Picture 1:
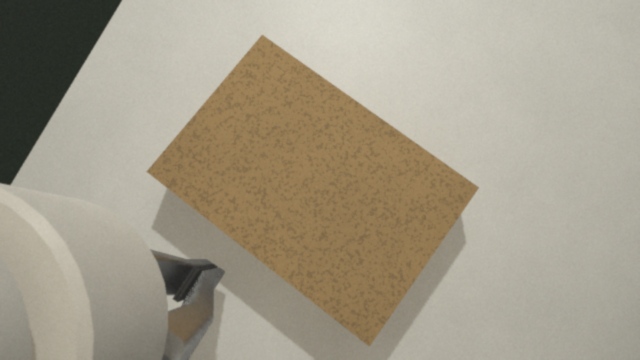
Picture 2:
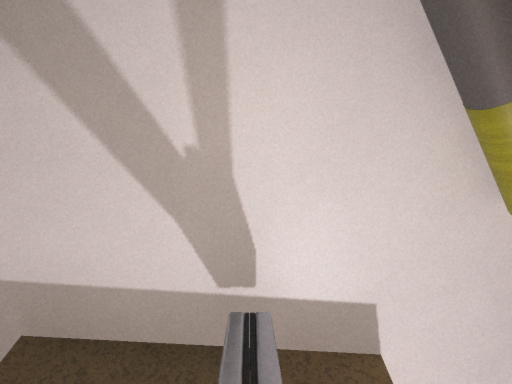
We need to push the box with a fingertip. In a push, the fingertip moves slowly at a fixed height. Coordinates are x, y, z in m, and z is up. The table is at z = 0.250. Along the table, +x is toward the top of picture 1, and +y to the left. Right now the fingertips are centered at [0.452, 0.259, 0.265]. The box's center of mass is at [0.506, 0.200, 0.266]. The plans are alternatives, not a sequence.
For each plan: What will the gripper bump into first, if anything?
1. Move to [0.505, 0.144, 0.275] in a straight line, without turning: The box
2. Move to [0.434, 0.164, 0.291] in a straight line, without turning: The box
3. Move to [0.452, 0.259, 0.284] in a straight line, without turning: Nothing
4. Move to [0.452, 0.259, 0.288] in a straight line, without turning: Nothing
